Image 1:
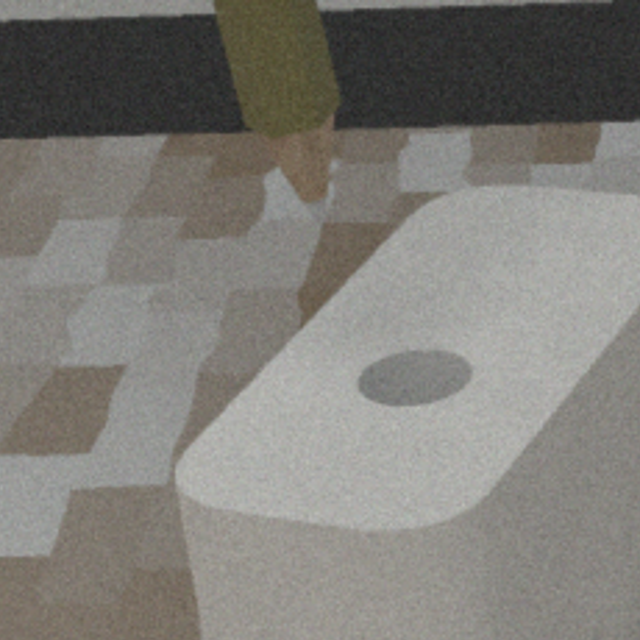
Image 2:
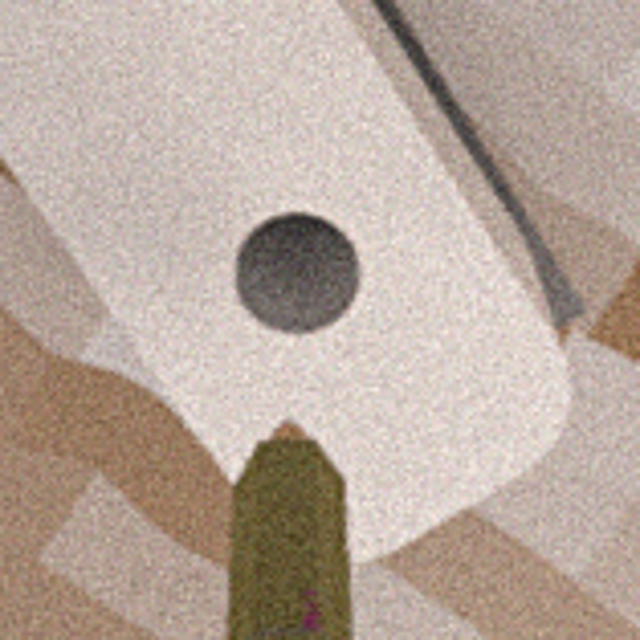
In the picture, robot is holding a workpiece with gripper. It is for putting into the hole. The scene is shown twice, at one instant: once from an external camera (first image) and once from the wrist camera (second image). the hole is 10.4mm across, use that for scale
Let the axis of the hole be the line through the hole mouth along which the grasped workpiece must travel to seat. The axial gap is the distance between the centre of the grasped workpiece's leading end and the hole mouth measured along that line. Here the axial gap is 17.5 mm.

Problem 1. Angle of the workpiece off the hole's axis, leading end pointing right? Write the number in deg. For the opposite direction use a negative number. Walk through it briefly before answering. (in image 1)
Leading end at (320, 221)
10 mm back along its center line: (294, 118)
If it were straight, that would be at (305, 113)
The difference has a component of 11.2 px left
At about 11.99 px/mm, that's 11.2 / 11.99 = 0.9 mm
Its back end leans asin(0.9 / 10) = 5° that way, so its leading end points right
Answer: 5
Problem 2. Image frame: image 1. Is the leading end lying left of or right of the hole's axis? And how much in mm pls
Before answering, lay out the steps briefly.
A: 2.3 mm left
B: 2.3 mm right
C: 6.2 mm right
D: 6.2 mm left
Leading end at (320, 221), hole at (415, 377)
Gap along the axis ≈ 17.5 mm
Pushed straight in, it lands at (347, 401)
Its miss has a component of 70.6 px left
Scale that way ≈ 11.31 px/mm
Offset = 70.6 / 11.31 = 6.2 mm
Answer: D
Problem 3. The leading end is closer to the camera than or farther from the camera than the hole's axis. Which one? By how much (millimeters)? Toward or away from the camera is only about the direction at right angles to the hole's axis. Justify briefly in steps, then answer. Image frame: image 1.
Image 1: leading end at (320, 221), hole at (415, 377)
Image 2: leading end at (289, 422), hole at (297, 274)
Let g be the gap along the axis, d the offset away from image 1's camera, and s the offset to the right in image 1
s ≈ -6.2 mm
In image 1 it looks 14.2 mm out along the axis: 0.88 g + 0.47 d + 0.01 s = 14.2
In image 2 it looks -0.6 mm across the axis (right is positive): -0.88 d + 0.47 s = -0.6
Solving: g = 17.6 mm, d = -2.6 mm
Answer: Closer, 2.6 mm
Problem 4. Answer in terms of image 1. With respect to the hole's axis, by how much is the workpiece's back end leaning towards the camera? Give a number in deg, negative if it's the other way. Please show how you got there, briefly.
If it were straight, the workpiece would be seen about 65° from end-on
It's seen about 62° from end-on
Its back end leans 65 - 62 = 3° closer to the camera, so its leading end points farther from the camera
Answer: 3
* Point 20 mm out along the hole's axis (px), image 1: (387, 172)
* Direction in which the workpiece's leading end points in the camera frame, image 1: [0.23, 0.78, 0.58]
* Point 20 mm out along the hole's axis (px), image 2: (297, 347)
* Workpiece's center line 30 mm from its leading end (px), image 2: (289, 617)
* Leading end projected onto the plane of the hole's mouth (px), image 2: (289, 353)
